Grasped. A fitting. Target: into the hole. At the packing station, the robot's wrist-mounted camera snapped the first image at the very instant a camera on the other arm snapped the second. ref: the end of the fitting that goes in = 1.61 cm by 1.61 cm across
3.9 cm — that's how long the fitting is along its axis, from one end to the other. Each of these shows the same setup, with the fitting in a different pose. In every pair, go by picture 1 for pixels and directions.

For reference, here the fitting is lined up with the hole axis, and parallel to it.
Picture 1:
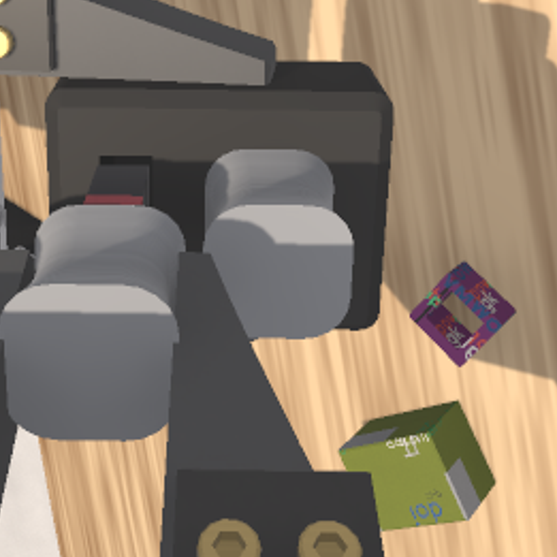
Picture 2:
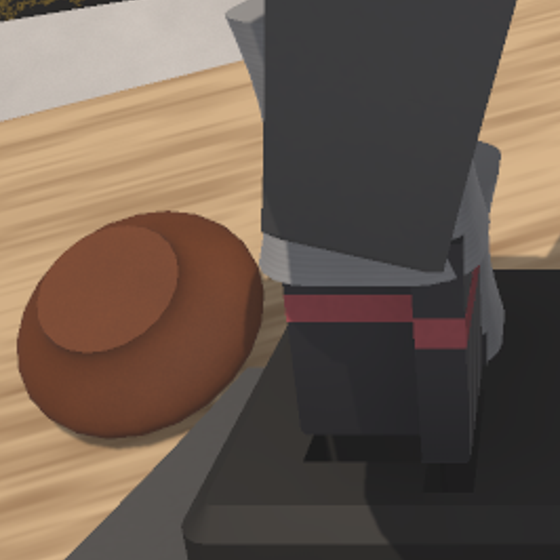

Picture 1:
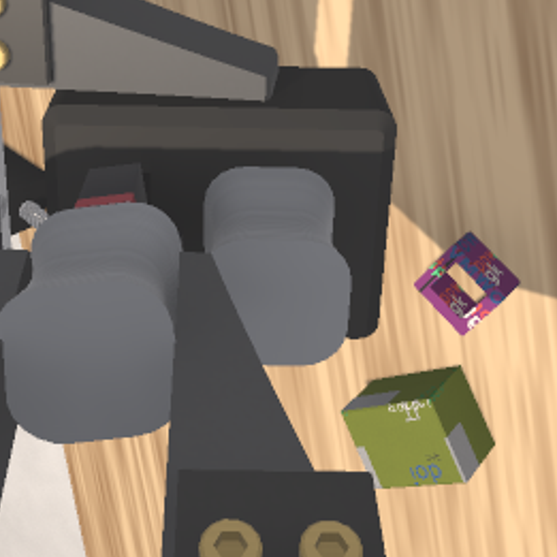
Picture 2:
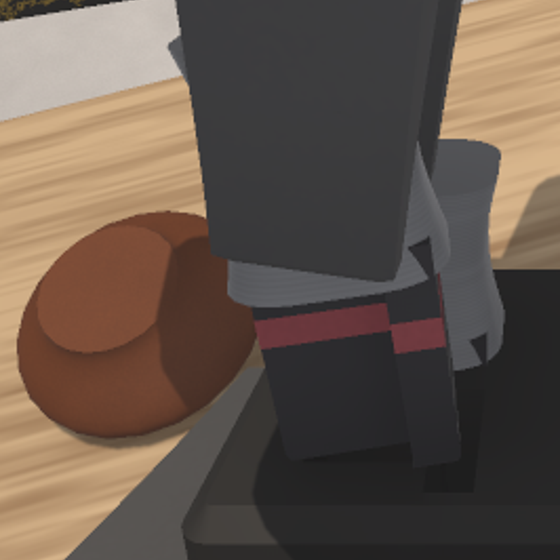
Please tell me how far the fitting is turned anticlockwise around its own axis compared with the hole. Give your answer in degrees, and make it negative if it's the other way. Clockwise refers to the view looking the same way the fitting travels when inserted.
8.4
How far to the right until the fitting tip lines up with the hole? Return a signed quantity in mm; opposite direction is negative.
0.4
